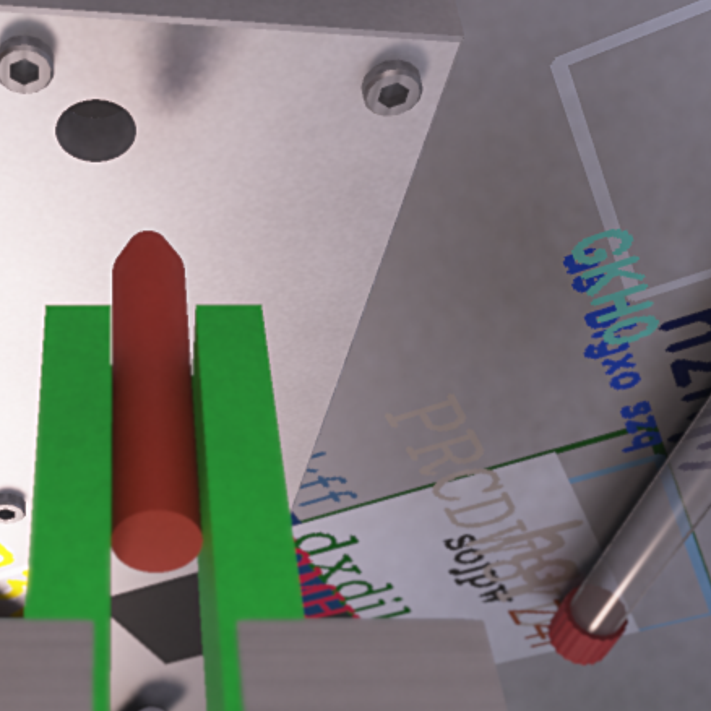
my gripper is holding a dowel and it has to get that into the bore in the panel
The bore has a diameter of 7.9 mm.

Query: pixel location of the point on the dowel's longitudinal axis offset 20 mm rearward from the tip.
(151, 377)
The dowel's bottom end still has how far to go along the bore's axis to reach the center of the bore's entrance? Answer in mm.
8.5 mm
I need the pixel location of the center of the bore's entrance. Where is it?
(95, 131)
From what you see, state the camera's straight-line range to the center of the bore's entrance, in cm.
13.2 cm
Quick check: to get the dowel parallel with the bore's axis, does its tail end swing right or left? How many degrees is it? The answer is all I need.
0.6° right
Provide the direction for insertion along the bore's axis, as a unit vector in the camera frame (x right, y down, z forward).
[-0.02, -0.81, 0.59]
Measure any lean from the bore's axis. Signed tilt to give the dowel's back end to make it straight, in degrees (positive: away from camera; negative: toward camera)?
+11.7°
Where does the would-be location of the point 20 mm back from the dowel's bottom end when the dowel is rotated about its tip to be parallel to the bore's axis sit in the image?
(154, 409)
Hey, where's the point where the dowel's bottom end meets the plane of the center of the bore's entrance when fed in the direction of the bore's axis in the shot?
(145, 187)
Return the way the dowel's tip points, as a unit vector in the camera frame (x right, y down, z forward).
[0.00, -0.67, 0.74]
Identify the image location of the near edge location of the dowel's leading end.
(147, 230)
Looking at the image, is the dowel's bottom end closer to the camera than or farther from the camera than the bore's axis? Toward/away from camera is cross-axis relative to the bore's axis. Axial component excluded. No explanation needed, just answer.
Farther
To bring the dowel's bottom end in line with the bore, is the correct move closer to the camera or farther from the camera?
Closer
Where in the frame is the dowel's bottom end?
(147, 247)
